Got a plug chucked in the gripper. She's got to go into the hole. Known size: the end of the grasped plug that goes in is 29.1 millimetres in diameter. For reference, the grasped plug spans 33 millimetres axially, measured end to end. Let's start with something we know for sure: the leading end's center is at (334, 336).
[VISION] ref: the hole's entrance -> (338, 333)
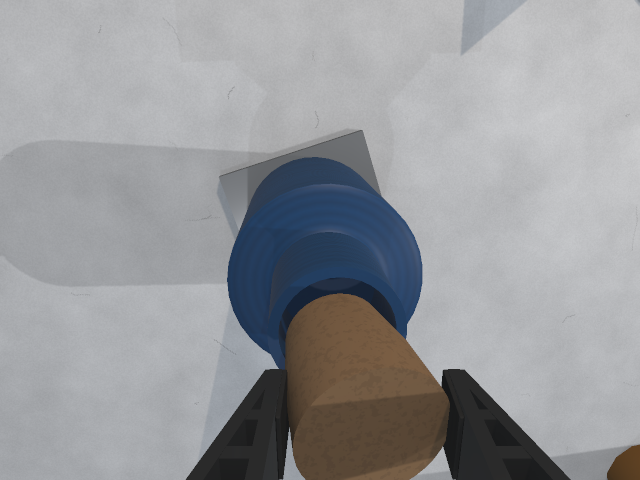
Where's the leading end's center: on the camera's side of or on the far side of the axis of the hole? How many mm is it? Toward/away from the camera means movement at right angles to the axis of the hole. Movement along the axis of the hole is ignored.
0.6 mm to the camera's side
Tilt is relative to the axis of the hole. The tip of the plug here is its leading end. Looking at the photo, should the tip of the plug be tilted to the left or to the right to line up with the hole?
To the right.
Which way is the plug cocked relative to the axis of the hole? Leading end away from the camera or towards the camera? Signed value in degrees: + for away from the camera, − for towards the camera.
-9
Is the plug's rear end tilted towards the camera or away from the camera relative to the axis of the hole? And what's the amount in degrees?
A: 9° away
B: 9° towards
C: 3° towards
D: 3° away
A
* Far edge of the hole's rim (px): (348, 384)
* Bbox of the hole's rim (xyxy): [278, 277, 396, 385]
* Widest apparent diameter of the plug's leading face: 98 px
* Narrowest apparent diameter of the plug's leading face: 80 px
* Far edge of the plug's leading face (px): (341, 374)
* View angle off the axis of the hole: 27°
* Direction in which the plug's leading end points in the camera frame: [-0.22, -0.39, 0.89]
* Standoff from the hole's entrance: 2.5 mm
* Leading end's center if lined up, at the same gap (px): (339, 338)
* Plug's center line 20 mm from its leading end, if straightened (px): (343, 380)
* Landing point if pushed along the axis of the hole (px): (333, 332)
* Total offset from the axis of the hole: 1.2 mm
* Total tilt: 11°
